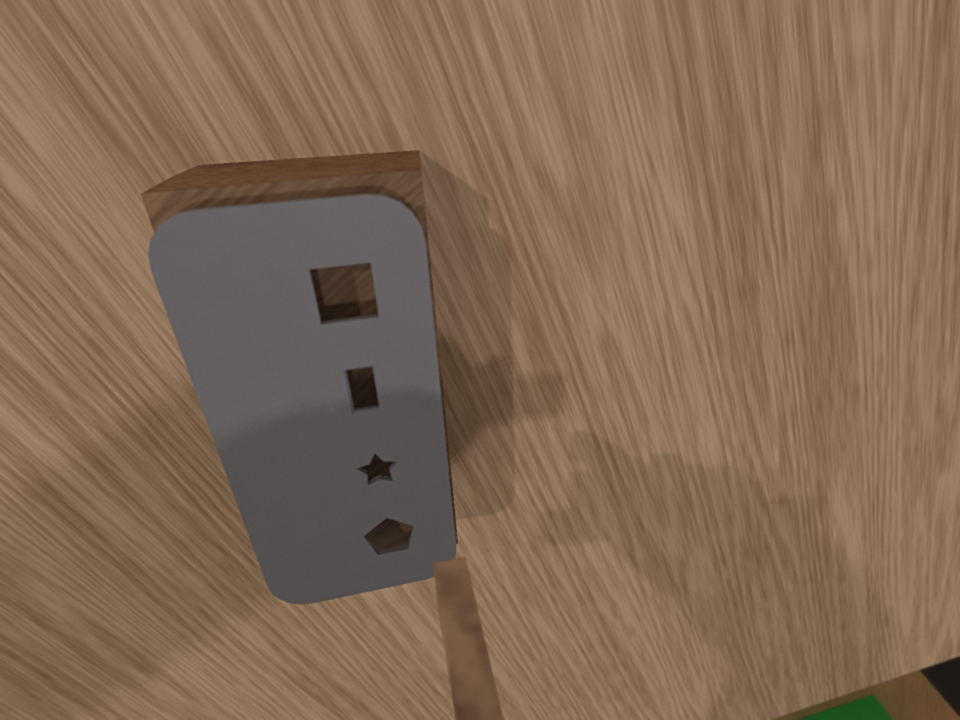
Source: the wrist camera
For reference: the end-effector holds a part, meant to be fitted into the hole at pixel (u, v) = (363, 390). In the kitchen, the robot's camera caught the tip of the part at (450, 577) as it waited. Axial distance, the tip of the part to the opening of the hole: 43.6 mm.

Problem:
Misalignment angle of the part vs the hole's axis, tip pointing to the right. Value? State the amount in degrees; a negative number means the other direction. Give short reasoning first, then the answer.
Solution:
Tip at (450, 577)
20 mm back along its center line: (471, 687)
If it were straight, that would be at (471, 685)
The difference has a component of 0.4 px to the right
At about 6.6 px/mm, that's 0.4 / 6.6 = 0.1 mm
Its rear end leans asin(0.1 / 20) = 0° that way
Answer: 0
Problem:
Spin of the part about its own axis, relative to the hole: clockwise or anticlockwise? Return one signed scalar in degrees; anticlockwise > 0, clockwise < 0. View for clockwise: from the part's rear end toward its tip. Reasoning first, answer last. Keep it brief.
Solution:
Across its tip, its midline runs from (438, 579) to (461, 575)
Matched to the hole, that would run from (438, 580) to (461, 575)
So it's rolled about 1° clockwise
Answer: -1
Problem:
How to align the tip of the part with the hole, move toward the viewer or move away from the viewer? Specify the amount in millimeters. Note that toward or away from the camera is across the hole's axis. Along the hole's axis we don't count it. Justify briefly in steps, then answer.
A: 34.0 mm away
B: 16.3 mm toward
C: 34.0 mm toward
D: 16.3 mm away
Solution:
Tip at (450, 577), hole at (363, 390)
Gap along the axis ≈ 43.6 mm
Pushed straight in, it lands at (423, 438)
Its miss has a component of 55.0 px away from the viewer
Scale that way ≈ 3.37 px/mm
Offset = 55.0 / 3.37 = 16.3 mm
Answer: B
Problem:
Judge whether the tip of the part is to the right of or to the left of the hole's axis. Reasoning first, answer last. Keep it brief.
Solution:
Tip at (450, 577), hole at (363, 390)
Gap along the axis ≈ 43.6 mm
Pushed straight in, it lands at (423, 438)
Its miss has a component of 54.0 px to the right
Scale that way ≈ 4.1 px/mm
Offset = 54.0 / 4.1 = 13.2 mm
Answer: Right
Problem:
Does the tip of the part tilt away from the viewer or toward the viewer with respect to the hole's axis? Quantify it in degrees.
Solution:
Toward, 1 degree
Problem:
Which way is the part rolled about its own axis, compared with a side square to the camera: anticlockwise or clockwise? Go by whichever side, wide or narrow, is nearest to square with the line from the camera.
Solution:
Clockwise
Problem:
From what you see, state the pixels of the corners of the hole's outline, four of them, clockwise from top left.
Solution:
(346, 371), (372, 367), (379, 408), (354, 412)
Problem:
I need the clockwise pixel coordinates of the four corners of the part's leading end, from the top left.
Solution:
(437, 561), (460, 557), (462, 592), (440, 597)
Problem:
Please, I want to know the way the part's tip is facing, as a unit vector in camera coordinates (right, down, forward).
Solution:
[-0.21, -0.48, 0.85]
